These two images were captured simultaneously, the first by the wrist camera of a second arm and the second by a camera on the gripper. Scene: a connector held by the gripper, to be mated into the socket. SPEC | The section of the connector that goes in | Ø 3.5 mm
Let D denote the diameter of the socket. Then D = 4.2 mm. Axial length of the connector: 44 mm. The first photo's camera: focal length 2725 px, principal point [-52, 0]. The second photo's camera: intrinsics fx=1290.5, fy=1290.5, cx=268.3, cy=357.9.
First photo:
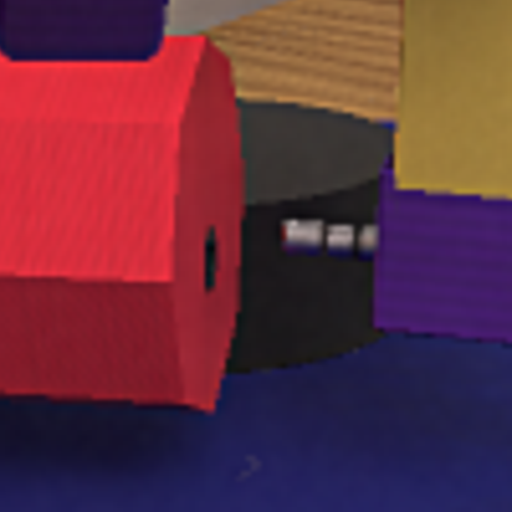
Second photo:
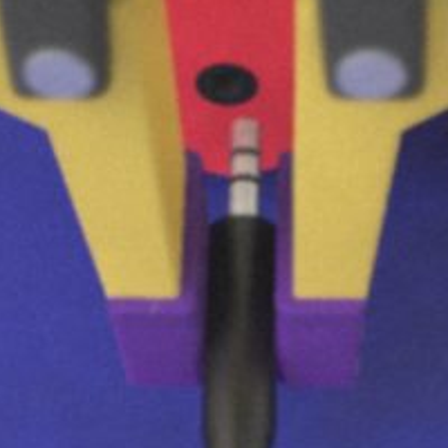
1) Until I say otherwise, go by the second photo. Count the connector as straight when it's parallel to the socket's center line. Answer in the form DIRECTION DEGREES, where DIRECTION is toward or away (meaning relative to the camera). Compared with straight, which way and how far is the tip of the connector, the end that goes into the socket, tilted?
toward 3
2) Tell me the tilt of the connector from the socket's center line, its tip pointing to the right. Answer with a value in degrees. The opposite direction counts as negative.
-1
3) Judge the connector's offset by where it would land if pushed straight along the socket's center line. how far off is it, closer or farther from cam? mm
closer, 2 mm
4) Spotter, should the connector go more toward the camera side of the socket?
No
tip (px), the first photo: [282, 236]
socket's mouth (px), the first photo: [210, 259]
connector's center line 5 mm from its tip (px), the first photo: [328, 240]
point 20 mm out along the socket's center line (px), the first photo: [393, 268]
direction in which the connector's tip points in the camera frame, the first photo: [-0.97, -0.07, 0.25]
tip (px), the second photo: [246, 124]
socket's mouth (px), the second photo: [226, 84]
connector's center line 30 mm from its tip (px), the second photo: [240, 368]
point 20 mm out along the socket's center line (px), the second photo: [217, 227]
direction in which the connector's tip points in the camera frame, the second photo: [0.01, -0.90, 0.43]
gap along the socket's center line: 8 mm
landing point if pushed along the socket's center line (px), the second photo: [248, 71]
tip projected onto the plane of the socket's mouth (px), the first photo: [214, 233]
